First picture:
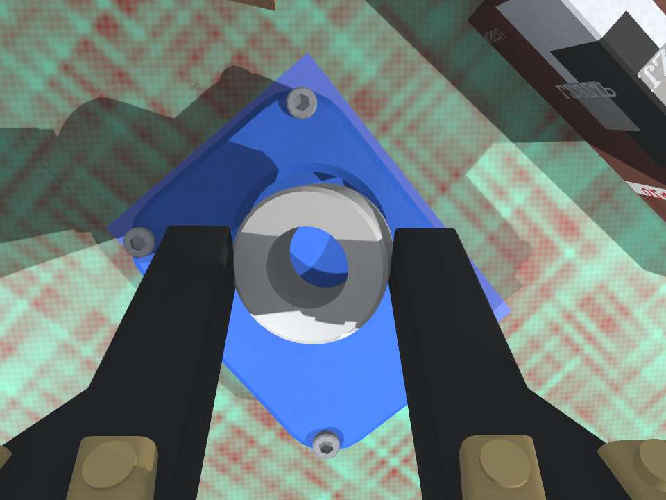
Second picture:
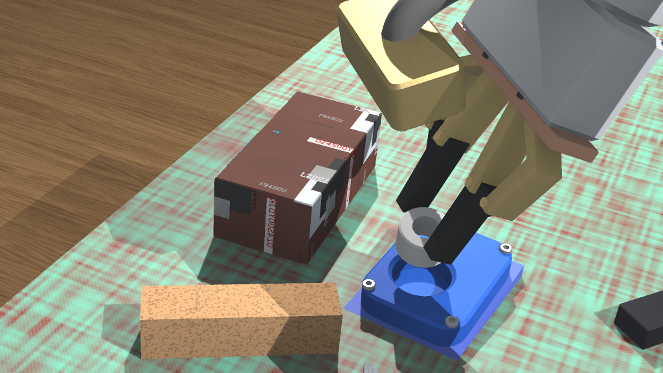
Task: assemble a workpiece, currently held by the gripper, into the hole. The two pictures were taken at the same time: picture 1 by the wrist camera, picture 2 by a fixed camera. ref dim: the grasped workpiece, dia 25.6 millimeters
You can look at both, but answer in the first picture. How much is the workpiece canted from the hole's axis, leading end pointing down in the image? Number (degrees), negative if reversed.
1
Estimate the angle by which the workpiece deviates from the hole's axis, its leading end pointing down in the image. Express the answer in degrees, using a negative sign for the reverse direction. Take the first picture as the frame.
1
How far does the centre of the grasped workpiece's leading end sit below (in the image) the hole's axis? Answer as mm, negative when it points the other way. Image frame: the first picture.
-1
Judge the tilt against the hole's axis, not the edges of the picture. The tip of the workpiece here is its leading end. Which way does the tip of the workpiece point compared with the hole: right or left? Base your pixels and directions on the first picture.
Right
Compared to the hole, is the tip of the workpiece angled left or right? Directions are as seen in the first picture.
Right.
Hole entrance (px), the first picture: (311, 242)
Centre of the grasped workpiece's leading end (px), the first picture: (324, 252)
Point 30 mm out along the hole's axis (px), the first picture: (309, 275)
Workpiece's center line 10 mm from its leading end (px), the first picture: (312, 262)
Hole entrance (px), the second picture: (422, 272)
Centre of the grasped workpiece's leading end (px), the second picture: (421, 246)
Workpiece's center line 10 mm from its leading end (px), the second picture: (424, 233)
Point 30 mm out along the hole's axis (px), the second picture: (427, 224)
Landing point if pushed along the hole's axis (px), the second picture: (418, 268)
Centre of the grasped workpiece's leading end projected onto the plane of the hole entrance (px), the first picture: (323, 239)
